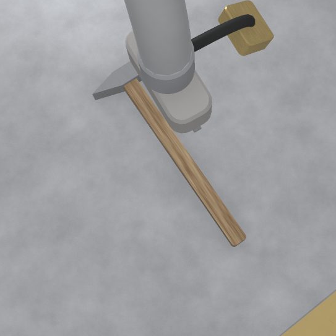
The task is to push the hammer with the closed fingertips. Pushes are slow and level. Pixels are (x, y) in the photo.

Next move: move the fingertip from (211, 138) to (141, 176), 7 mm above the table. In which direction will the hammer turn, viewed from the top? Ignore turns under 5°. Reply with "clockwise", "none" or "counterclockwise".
clockwise
